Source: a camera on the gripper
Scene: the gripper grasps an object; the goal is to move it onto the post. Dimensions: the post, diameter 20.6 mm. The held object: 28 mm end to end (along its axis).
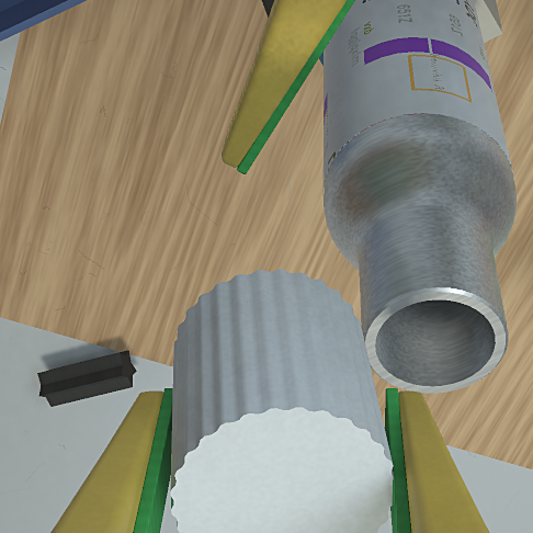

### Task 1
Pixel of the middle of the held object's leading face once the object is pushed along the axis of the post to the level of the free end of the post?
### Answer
(270, 325)
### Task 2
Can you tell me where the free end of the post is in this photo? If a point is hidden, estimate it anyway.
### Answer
(435, 344)
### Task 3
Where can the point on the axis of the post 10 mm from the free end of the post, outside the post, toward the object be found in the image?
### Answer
(441, 397)
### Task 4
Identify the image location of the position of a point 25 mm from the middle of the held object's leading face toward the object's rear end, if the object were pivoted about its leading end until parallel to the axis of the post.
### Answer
(261, 500)
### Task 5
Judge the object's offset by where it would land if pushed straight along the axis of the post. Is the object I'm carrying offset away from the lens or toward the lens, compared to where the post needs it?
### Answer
It's offset toward the lens.
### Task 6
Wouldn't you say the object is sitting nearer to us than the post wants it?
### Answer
Yes
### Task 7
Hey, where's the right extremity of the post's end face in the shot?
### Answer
(505, 342)
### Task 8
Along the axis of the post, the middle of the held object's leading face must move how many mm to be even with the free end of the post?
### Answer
5 mm
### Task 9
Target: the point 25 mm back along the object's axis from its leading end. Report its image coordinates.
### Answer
(282, 477)
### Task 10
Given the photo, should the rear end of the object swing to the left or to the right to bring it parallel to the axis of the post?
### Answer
left
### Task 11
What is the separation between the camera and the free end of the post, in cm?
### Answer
16.0 cm
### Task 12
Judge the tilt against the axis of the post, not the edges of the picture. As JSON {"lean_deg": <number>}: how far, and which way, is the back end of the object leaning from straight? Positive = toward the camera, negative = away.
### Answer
{"lean_deg": 8}
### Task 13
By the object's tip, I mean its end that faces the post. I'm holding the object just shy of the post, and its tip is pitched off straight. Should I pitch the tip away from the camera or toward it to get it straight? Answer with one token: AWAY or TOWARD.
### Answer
TOWARD
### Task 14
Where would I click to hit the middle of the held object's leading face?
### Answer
(269, 349)
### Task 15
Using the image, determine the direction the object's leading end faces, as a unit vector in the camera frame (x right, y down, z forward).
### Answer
[-0.10, -0.48, 0.87]
